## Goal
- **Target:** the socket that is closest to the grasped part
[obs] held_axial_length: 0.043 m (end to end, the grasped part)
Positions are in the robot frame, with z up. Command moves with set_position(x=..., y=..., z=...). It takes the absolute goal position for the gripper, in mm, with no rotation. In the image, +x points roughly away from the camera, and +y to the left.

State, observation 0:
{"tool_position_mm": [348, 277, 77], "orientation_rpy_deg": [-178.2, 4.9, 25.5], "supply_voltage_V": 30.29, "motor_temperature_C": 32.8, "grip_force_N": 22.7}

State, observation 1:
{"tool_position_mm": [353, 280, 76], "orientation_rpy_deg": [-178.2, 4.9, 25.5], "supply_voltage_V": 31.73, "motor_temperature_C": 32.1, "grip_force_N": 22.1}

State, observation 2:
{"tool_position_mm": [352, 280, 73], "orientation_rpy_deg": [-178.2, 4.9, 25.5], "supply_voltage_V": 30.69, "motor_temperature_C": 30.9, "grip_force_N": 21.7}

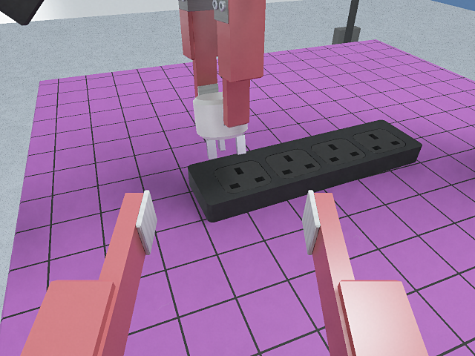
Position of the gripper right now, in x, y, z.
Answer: [352, 280, 73]
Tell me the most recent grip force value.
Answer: 21.7 N
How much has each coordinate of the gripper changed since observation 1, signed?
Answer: [-1, 0, -3]
